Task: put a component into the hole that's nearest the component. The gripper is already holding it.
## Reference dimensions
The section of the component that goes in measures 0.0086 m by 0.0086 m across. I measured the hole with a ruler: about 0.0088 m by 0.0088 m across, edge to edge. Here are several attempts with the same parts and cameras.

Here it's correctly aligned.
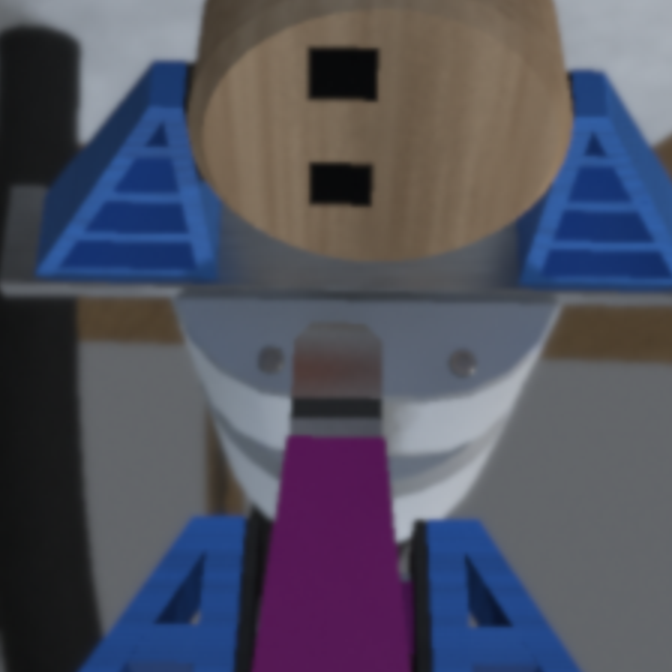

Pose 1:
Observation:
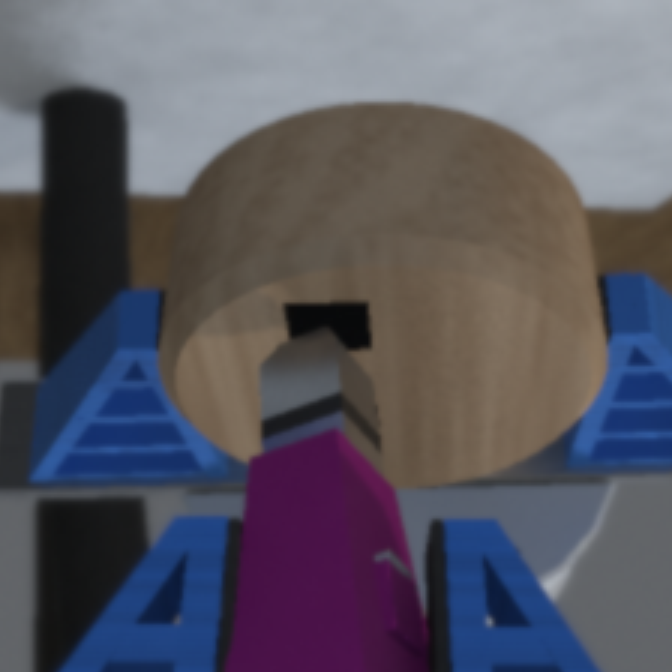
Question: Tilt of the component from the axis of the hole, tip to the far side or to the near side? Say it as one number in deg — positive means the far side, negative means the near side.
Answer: 4
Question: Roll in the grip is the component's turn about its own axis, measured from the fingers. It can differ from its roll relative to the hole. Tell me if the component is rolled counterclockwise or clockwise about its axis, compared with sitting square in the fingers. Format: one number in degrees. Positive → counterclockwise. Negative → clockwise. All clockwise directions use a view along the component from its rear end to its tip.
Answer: 28

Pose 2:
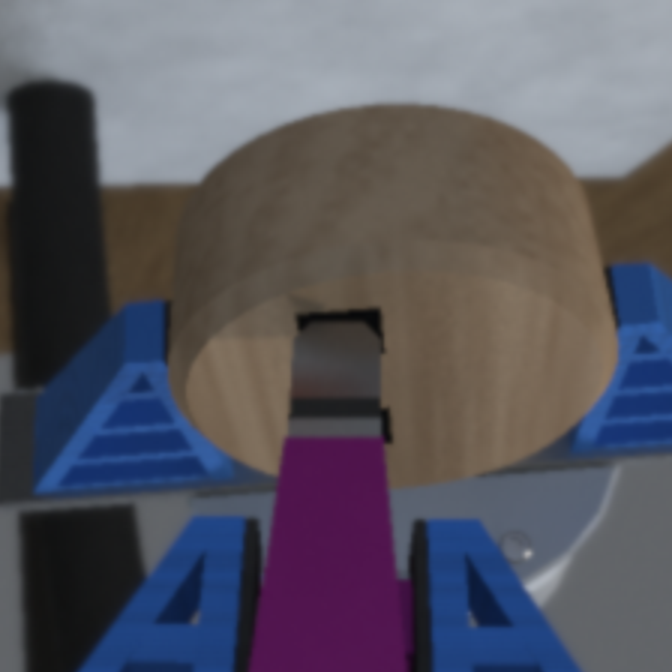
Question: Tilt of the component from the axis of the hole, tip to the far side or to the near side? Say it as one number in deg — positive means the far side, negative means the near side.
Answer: 1
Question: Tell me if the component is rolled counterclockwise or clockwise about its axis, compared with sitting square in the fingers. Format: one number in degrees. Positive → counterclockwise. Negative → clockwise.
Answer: 2

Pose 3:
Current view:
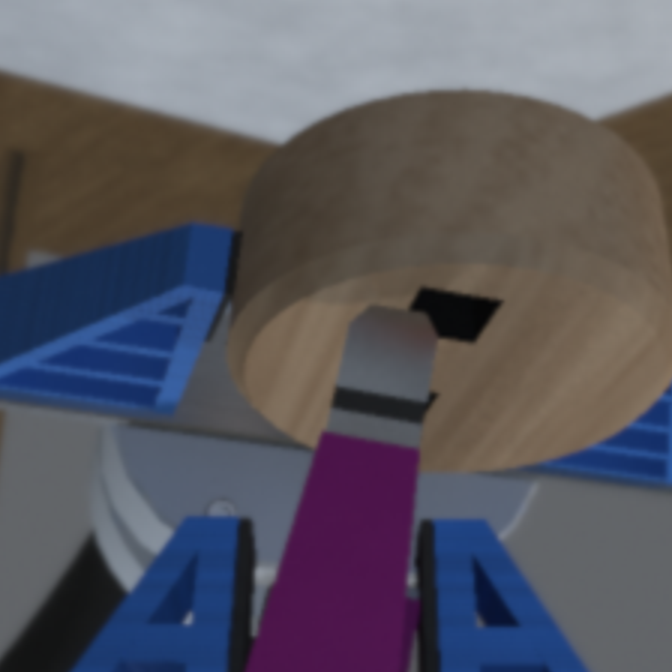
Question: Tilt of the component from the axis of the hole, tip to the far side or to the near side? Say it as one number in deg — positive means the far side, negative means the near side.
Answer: -5
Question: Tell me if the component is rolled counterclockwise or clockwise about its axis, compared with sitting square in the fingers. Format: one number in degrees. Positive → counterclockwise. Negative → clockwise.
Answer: 1

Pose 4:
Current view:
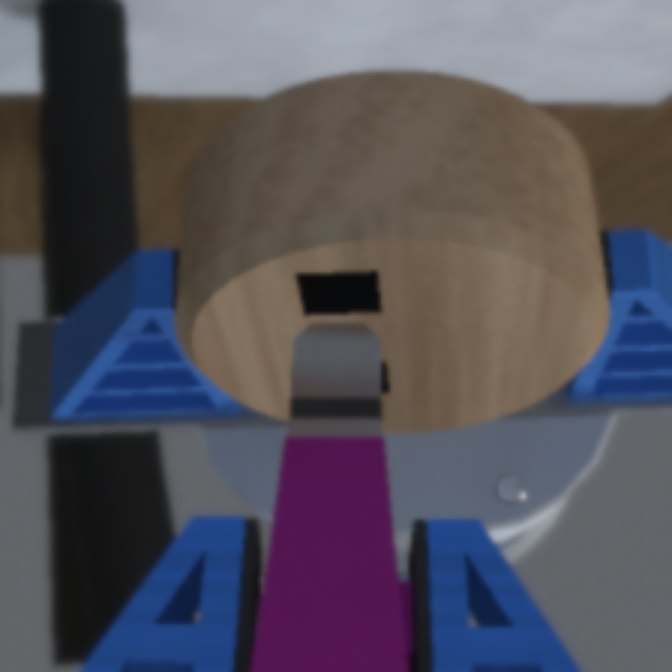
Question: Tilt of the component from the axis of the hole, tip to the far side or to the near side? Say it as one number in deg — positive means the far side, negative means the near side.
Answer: 6
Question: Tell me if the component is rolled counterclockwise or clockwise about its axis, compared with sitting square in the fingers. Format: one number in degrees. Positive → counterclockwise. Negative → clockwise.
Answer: 1

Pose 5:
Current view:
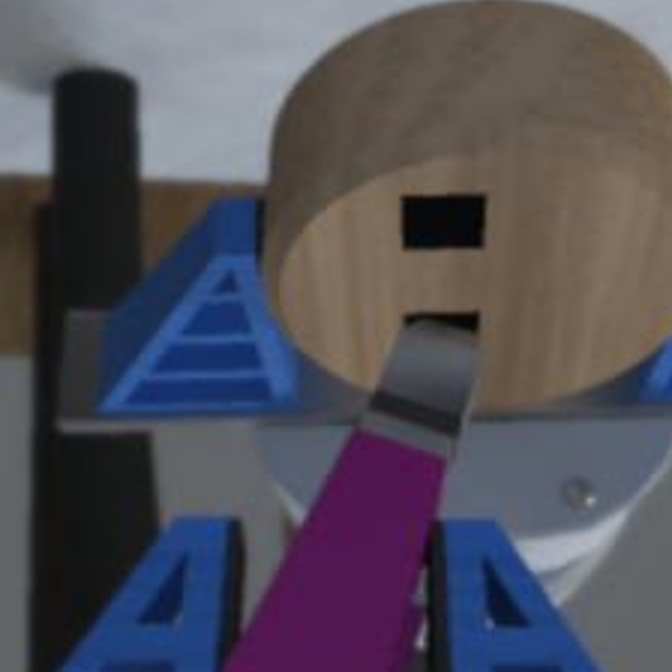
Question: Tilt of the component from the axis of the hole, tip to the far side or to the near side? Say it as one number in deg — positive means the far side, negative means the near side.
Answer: -3
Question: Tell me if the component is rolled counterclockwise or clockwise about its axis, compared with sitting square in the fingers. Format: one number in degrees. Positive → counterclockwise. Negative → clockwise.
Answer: 1

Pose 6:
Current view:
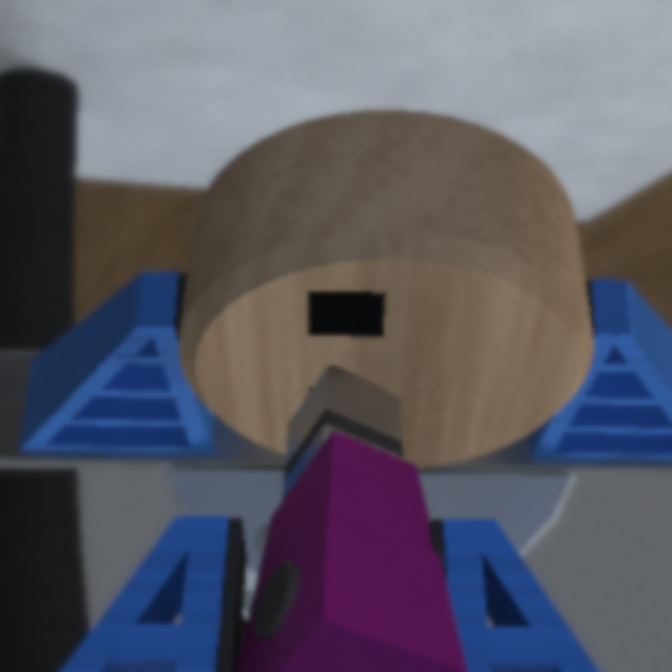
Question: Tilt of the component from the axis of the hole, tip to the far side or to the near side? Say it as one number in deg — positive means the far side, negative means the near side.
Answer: 19
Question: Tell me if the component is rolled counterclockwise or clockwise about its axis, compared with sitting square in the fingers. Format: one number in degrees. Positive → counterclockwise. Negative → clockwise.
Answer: -28

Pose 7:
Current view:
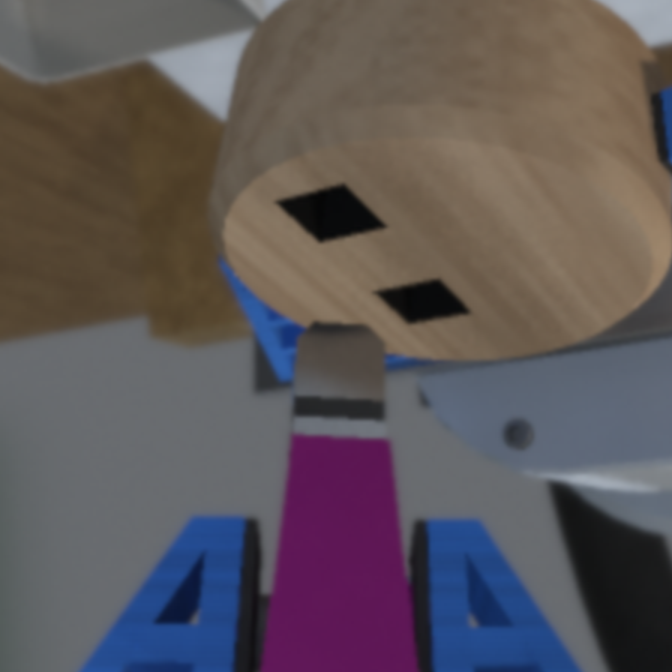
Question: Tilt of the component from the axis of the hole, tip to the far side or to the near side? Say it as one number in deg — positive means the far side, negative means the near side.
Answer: 9
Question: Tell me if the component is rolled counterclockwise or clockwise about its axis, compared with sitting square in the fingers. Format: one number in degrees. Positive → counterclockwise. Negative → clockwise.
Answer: -5
